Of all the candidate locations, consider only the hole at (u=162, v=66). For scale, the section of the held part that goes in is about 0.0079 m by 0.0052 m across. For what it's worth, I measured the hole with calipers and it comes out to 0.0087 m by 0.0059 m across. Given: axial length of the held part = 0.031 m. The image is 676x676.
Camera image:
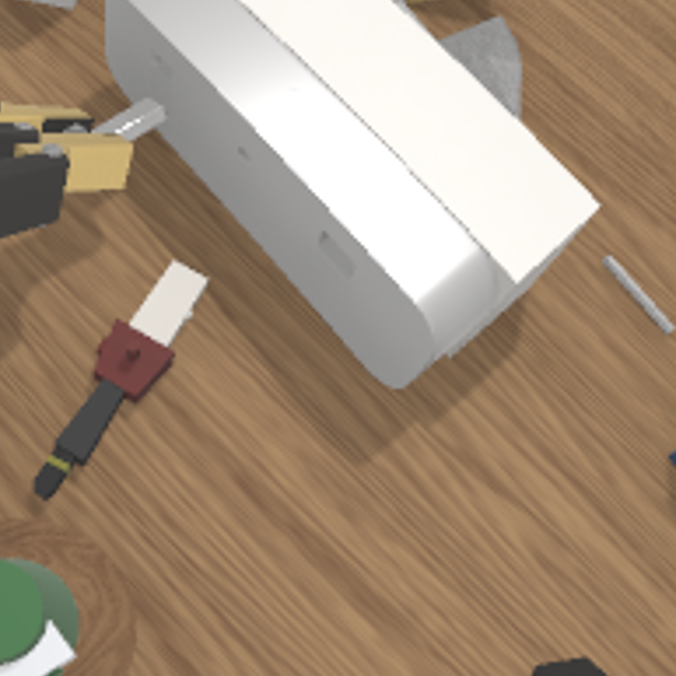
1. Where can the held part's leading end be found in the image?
(157, 107)

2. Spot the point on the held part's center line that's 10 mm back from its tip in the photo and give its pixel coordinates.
(128, 125)

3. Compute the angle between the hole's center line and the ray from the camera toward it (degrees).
66°

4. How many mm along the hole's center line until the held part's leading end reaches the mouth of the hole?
2 mm

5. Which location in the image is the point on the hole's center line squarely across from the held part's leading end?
(156, 70)

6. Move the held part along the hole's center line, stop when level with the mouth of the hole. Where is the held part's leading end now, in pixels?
(163, 104)

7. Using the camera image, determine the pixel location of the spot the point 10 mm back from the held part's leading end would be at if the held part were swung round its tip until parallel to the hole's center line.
(128, 125)

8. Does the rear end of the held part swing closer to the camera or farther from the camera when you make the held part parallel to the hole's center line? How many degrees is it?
Hard to tell from this view: probably between 11° closer and 19° farther. A closer look or another angle would help.

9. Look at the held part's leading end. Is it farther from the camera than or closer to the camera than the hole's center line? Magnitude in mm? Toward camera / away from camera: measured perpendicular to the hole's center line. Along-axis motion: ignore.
Hard to tell from this view: probably between 10 mm farther and 20 mm farther. I'd look again from closer, or from another side.

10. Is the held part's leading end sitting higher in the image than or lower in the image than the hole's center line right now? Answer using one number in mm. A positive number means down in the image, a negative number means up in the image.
9

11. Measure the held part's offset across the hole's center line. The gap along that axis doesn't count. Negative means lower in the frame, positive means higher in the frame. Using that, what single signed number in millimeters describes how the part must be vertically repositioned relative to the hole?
+9 mm

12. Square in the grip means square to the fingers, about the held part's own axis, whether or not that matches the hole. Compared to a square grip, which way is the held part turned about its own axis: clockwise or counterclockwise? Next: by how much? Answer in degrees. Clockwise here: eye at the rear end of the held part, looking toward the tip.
Unclear from this view: somewhere between 41° clockwise and 17° counterclockwise. A closer look or another angle would help.

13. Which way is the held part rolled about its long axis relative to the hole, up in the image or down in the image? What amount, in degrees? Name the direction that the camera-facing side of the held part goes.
Hard to tell from this view: probably between 53° up and 5° down. A closer look or another angle would help.

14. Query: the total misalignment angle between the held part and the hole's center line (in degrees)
0°
